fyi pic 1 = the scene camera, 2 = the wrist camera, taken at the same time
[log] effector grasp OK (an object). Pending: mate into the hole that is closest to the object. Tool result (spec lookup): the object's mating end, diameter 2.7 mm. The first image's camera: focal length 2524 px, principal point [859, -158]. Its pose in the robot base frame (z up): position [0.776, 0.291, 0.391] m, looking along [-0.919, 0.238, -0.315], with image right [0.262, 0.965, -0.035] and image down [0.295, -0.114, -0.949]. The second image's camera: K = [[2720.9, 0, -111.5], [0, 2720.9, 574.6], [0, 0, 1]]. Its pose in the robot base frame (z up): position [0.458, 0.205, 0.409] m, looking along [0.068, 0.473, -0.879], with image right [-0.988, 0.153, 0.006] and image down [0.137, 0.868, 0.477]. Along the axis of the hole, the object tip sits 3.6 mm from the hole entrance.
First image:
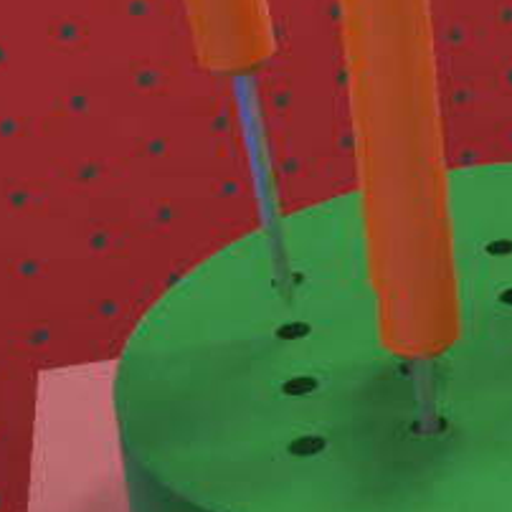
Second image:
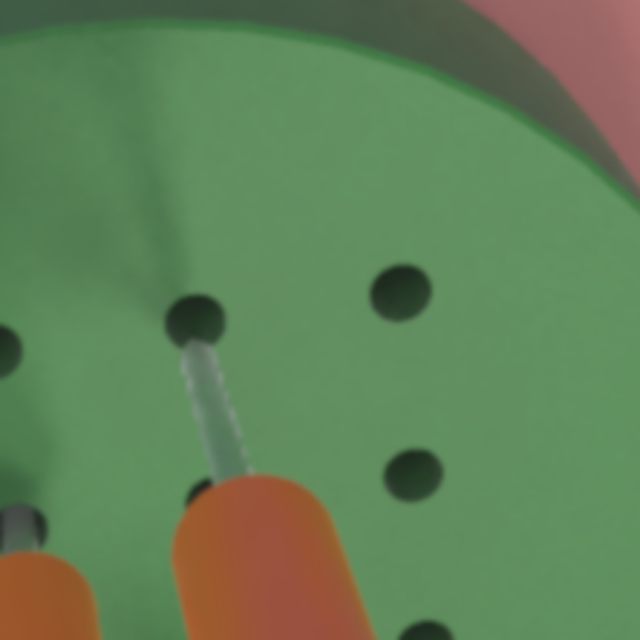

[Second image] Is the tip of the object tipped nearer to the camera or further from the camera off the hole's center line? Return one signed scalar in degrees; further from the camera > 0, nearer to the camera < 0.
4
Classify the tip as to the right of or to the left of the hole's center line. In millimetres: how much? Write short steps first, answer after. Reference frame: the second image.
Tip at [192, 341], hole at [195, 322]
Gap along the axis ≈ 3.6 mm
Pushed straight in, it lands at [187, 322]
Its miss has a component of 7.3 px to the left
Scale that way ≈ 13.03 px/mm
Offset = 7.3 / 13.03 = 0.6 mm
Answer: left, 0.6 mm
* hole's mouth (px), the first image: [293, 330]
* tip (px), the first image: [290, 310]
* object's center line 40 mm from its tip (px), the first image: [237, 53]
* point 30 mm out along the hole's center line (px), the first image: [270, 138]
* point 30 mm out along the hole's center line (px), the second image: [241, 498]
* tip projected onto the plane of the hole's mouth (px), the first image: [293, 332]
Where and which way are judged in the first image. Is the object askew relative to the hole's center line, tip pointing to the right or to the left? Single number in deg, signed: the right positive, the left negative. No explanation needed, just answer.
4
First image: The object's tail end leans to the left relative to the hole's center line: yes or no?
yes
